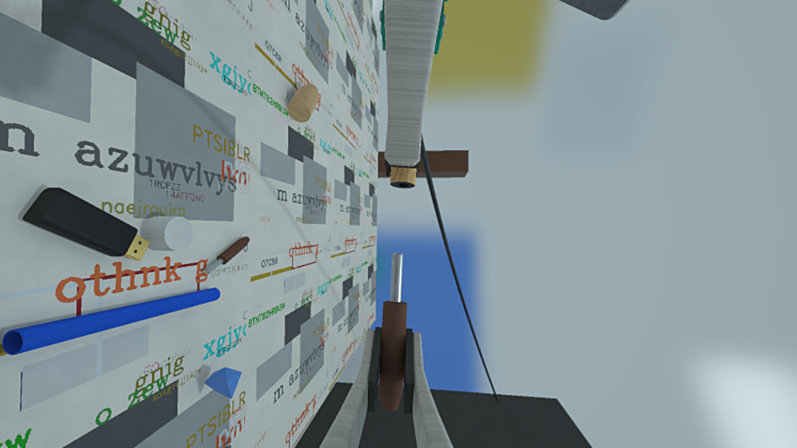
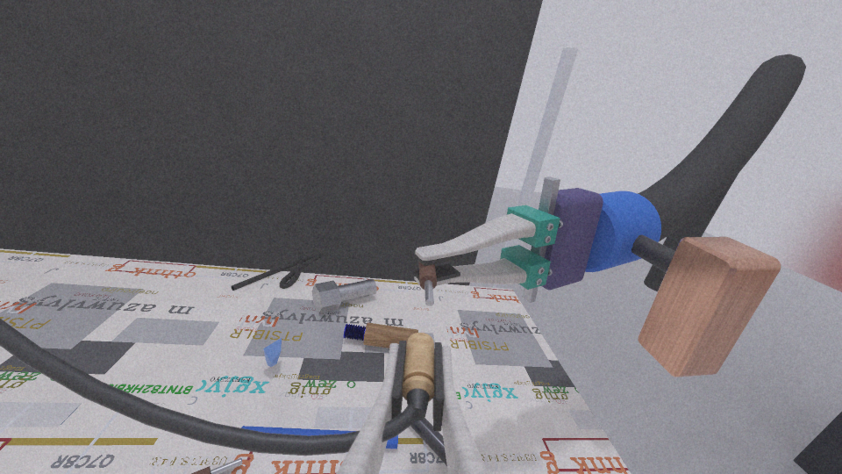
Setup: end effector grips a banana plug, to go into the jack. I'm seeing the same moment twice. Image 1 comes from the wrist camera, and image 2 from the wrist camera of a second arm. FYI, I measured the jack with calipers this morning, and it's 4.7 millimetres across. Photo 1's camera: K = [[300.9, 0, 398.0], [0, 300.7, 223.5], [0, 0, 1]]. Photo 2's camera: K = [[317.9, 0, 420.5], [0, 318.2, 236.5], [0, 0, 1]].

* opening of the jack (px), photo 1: (402, 185)
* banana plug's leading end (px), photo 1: (397, 253)
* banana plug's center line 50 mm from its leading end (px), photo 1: (390, 394)
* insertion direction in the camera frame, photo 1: [0.07, -0.99, 0.15]
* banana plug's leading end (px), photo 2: (429, 303)
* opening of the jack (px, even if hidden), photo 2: (420, 343)
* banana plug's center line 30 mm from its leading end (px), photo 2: (427, 271)
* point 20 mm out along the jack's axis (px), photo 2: (422, 312)
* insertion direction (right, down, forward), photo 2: [-0.03, 0.36, -0.93]
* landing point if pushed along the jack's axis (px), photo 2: (429, 344)
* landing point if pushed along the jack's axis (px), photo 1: (402, 182)

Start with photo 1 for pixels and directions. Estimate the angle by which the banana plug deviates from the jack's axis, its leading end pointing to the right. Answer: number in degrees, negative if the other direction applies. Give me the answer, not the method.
-1

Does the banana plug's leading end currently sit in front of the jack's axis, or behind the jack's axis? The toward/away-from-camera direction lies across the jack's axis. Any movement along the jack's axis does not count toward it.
in front

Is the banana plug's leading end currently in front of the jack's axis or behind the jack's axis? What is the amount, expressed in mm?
in front, 3.3 mm

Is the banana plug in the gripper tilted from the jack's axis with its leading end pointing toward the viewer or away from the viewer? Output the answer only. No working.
toward

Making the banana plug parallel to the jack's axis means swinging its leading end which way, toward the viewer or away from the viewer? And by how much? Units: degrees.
away, 3°

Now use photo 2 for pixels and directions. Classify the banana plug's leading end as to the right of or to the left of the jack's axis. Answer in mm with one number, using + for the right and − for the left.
3.3

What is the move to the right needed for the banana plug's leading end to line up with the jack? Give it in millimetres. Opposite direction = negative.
-3.3

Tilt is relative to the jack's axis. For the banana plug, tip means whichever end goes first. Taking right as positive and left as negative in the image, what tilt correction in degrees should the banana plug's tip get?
-3°
